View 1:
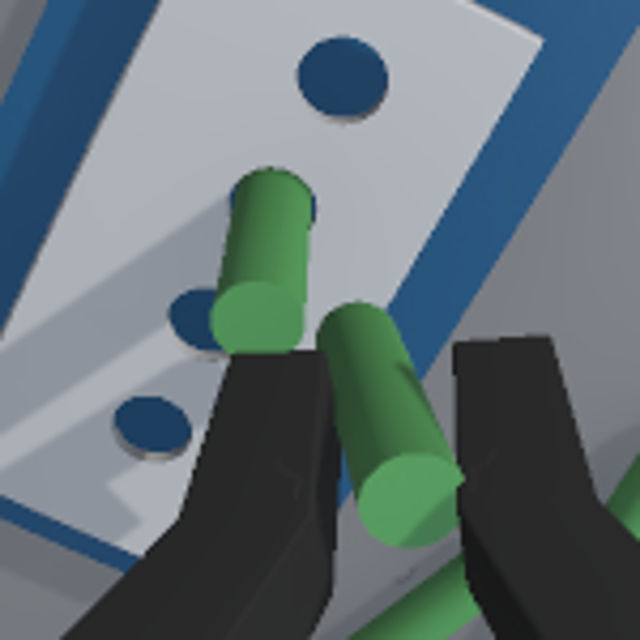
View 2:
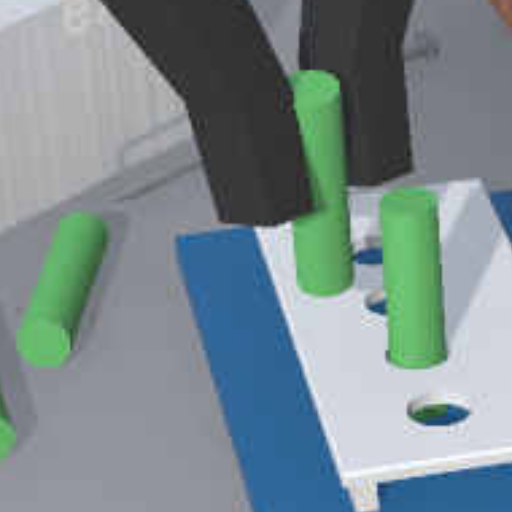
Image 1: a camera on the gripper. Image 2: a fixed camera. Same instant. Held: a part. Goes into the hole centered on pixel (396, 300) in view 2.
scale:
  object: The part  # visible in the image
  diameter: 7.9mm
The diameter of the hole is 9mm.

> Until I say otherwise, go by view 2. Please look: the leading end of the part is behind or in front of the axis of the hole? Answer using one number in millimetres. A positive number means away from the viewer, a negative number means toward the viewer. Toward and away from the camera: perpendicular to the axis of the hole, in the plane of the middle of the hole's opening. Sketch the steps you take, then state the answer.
View 2: tip at [325, 278], hole at [396, 300]
View 1: tip at [356, 340], hole at [208, 325]
Let g be the gap along the axis, d the offset away from view 2's camera, and s the offset to the right in view 2
s ≈ -9.5 mm
In view 2 it looks 3.6 mm out along the axis: 0.87 g + 0.49 d + 0.01 s = 3.6
In view 1 it looks -1.3 mm out along the axis: 0.5 g + 0.8 d - 0.35 s = -1.3
Solving: g = 11.6 mm, d = -13.0 mm
Answer: -13.0
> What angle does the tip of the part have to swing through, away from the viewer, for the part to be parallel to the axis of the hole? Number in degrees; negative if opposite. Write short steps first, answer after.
Tip at [325, 278]
30 mm back along its center line: [310, 102]
If it were straight, that would be at [311, 80]
The difference has a component of 18.4 px toward the viewer
At about 3.37 px/mm, that's 18.4 / 3.37 = 5.5 mm
Its tail end leans asin(5.5 / 30) = 11° that way, so its tip points away from the viewer
Answer: -11
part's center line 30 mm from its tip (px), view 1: [408, 487]
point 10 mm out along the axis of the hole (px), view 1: [199, 374]
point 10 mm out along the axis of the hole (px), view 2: [392, 238]
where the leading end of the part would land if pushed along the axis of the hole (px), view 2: [331, 351]
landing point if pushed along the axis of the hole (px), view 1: [355, 284]
